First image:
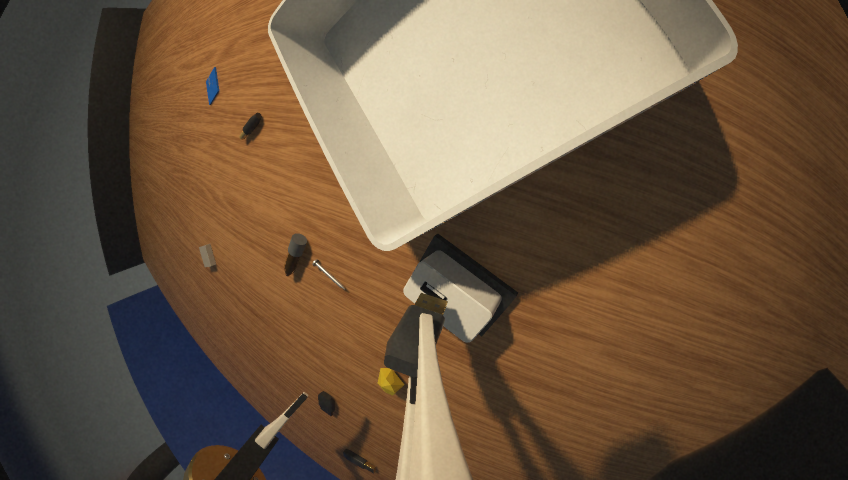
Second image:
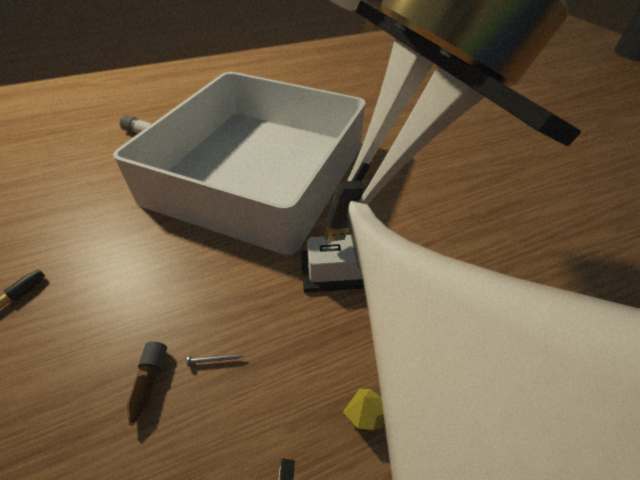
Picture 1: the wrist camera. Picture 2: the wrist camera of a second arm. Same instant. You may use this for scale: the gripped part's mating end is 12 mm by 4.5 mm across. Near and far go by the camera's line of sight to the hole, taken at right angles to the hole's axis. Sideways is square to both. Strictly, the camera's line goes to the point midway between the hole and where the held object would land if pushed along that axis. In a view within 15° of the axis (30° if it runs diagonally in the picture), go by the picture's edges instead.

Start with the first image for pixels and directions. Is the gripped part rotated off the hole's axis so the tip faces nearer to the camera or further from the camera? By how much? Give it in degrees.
further, 3°
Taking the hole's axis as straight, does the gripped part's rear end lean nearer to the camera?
yes
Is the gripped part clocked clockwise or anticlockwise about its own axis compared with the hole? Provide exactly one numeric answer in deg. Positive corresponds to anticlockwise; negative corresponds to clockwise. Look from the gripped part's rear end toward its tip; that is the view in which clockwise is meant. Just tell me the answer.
15
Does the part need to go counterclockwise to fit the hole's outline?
No
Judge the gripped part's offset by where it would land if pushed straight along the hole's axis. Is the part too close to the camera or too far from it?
Too close
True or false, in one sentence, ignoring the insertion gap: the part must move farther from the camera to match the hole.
True, it must move farther from the camera.
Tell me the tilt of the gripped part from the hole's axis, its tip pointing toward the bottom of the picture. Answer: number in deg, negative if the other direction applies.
-11
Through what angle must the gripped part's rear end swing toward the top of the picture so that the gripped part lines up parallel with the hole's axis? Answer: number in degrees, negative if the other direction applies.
11
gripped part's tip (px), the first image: [433, 300]
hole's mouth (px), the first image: [433, 293]
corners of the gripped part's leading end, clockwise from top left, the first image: [421, 292], [448, 301], [445, 309], [419, 300]
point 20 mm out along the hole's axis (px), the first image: [411, 314]
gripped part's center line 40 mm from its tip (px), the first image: [401, 366]
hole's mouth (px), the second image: [330, 247]
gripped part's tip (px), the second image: [334, 238]
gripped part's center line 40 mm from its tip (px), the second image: [353, 184]
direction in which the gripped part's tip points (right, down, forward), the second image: [-0.21, 0.69, 0.69]
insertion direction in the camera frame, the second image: [-0.01, 0.67, 0.74]
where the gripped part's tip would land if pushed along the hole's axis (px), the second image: [334, 245]
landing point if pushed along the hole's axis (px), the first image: [439, 294]
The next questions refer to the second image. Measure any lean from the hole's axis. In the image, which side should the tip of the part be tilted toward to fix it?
Right
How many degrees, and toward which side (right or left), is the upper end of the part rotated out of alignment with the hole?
12° to the right
